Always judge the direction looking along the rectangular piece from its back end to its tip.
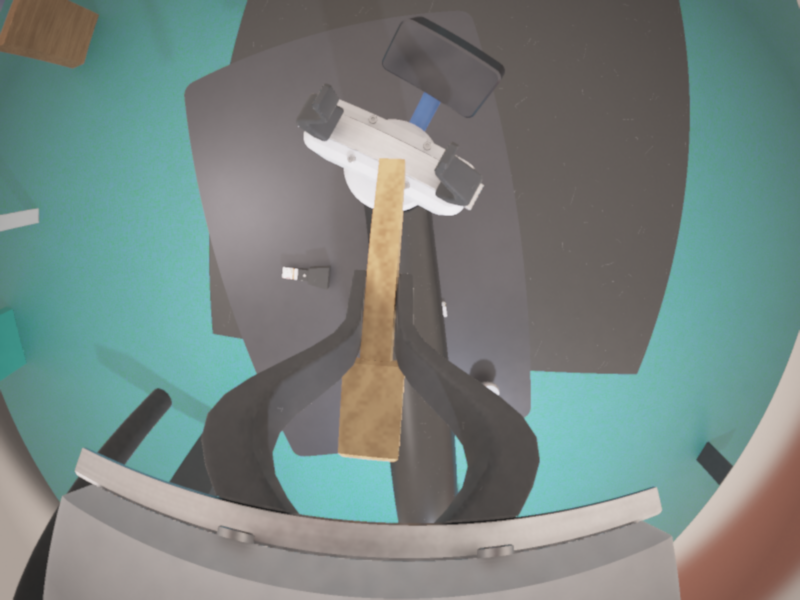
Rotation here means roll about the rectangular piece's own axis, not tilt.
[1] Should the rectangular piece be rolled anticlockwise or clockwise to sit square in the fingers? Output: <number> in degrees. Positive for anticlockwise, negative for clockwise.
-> -5
